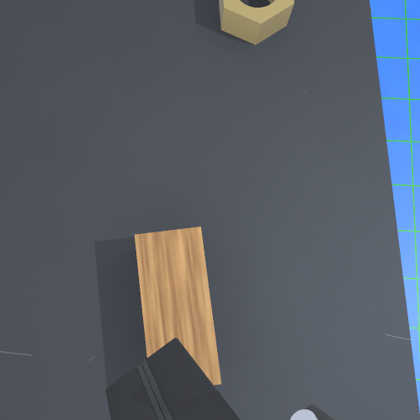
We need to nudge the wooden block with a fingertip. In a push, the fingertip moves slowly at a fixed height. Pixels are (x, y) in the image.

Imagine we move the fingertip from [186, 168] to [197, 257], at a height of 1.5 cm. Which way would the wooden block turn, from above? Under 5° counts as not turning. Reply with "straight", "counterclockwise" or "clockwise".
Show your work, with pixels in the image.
In the image, it goes mostly down.
The center of mass is at [177, 307].
The push's line passes right of the center of mass.
Pushing down, right of the center of mass, turns it clockwise.
Answer: clockwise
